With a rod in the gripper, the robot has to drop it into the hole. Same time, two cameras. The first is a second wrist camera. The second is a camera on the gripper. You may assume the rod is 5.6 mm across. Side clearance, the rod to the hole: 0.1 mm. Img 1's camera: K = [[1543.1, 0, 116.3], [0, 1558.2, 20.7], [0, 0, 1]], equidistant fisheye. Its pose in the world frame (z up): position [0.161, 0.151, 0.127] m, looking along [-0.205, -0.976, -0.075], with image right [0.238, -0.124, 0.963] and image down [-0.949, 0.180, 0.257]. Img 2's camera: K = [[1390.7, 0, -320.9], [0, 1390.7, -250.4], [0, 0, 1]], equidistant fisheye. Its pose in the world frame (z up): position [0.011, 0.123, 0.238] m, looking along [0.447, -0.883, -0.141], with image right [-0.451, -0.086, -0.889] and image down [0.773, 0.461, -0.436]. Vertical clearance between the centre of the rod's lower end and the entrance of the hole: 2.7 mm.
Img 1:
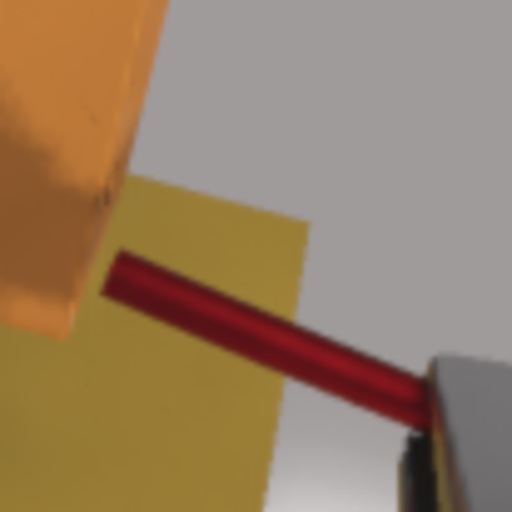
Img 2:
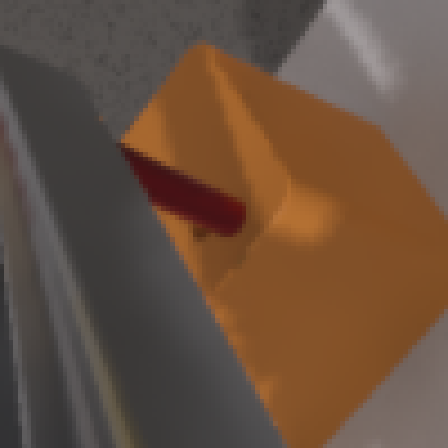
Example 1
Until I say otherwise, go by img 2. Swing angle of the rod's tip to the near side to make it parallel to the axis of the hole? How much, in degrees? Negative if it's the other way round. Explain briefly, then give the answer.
Tip at (231, 218)
10 mm back along its center line: (184, 196)
If it were straight, that would be at (176, 196)
The difference has a component of 6.4 px to the near side
At about 4.19 px/mm, that's 6.4 / 4.19 = 1.5 mm
Its tail end leans asin(1.5 / 10) = 9° that way, so its tip points to the far side
So: 9

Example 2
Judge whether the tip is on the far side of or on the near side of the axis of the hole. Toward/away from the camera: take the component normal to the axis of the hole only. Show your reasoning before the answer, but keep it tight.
Img 2: tip at (231, 218), hole at (204, 219)
Img 1: tip at (110, 271), hole at (109, 188)
Let g be the gap along the axis, d the offset away from img 2's camera, and s the offset downward in img 2
s ≈ -1.6 mm
In img 2 it looks -3.3 mm out along the axis: 0.81 g + 0.59 d = -3.3
In img 1 it looks 8.6 mm across the axis (down is positive): -0.81 d - 0.59 s = 8.6
Solving: g = 2.8 mm, d = -9.5 mm
So: near side
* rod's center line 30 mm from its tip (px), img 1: (367, 382)
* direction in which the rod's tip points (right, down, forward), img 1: [-0.91, -0.38, 0.15]
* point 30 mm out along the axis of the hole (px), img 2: (37, 151)
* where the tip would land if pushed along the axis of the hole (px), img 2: (245, 224)
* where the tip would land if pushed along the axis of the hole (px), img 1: (86, 264)

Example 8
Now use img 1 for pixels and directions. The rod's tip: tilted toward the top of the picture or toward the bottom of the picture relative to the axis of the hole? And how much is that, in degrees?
up, 8 degrees

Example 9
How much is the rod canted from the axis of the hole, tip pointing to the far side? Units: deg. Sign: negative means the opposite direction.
4

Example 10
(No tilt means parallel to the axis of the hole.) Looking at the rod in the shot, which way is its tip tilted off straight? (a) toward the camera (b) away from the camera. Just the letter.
b
